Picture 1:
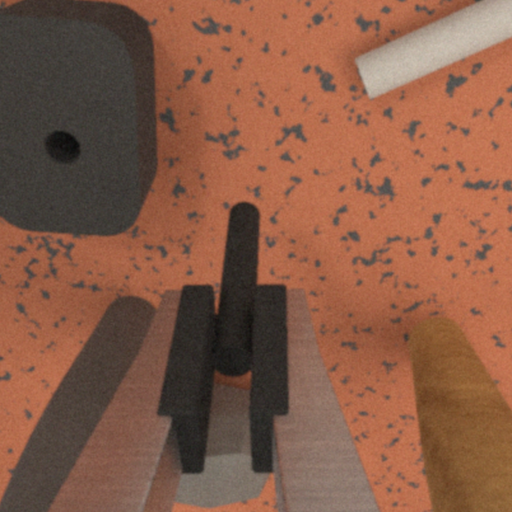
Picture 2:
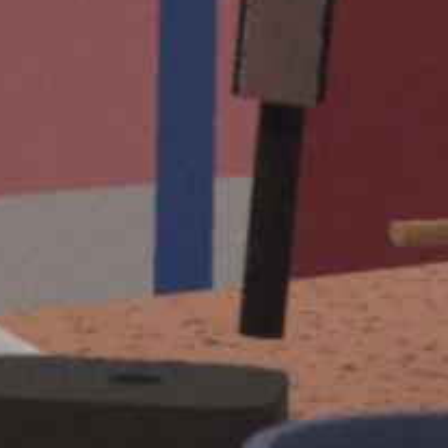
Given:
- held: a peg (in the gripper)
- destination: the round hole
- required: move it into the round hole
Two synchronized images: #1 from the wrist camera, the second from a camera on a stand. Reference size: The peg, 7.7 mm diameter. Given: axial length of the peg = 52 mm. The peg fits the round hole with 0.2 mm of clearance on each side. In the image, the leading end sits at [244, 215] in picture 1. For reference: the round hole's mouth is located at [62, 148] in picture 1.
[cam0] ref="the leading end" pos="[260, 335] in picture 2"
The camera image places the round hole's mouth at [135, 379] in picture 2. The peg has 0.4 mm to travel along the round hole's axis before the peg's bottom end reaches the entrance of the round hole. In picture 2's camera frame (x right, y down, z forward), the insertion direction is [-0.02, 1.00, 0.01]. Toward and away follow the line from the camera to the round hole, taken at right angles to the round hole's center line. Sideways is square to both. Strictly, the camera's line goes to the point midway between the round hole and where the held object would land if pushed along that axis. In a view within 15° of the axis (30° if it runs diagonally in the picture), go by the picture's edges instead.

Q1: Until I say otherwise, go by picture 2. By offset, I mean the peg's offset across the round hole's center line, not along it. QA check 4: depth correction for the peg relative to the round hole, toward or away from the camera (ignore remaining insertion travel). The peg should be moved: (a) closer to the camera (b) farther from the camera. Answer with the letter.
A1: a
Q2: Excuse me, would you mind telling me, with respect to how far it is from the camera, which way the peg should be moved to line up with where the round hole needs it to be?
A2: Nearer the camera
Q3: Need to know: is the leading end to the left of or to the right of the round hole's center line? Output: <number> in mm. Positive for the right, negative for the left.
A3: +20
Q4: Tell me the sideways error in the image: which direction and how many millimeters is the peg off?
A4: Right, 20 mm
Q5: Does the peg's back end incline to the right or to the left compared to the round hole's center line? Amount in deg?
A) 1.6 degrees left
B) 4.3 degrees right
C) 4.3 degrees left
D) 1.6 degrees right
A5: B
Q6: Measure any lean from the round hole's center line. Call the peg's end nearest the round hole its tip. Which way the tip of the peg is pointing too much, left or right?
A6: It points too much to the left.
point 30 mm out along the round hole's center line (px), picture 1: [17, 201]
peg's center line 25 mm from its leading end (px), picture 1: [239, 273]
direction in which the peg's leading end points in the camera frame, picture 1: [-0.01, -0.60, 0.80]
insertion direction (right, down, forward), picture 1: [-0.01, -0.54, 0.84]
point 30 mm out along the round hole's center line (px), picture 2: [139, 181]
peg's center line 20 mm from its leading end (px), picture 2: [272, 214]
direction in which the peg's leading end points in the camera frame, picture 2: [-0.09, 1.00, 0.02]
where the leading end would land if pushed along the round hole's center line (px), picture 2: [260, 337]
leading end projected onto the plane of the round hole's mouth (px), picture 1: [244, 214]
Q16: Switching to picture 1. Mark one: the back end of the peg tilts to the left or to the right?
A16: right
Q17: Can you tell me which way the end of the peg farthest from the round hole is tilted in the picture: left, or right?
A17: Right
